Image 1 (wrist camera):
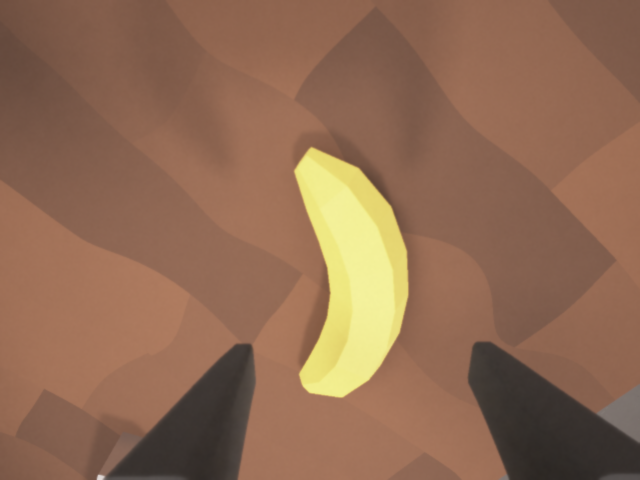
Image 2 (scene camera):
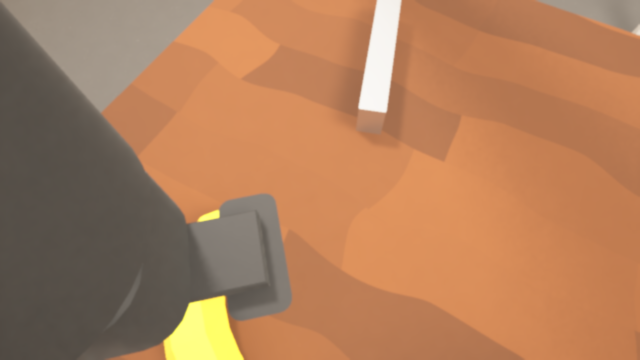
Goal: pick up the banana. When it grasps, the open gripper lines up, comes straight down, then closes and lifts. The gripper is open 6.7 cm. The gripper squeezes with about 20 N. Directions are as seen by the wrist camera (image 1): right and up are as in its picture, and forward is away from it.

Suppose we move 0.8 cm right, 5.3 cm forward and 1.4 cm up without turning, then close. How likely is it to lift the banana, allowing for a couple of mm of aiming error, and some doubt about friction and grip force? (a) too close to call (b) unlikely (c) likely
a

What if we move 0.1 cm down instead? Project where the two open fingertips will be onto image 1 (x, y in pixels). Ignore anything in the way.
[254, 366] and [469, 364]

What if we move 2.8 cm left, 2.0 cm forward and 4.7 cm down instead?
[187, 476] and [371, 475]

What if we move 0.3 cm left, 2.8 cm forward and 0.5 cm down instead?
[258, 352] and [432, 350]

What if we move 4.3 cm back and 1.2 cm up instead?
[218, 374] and [553, 371]

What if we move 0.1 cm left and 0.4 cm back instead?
[249, 367] and [471, 366]

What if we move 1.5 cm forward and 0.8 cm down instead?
[262, 372] and [453, 371]

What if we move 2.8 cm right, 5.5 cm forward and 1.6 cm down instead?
[337, 359] and [485, 358]
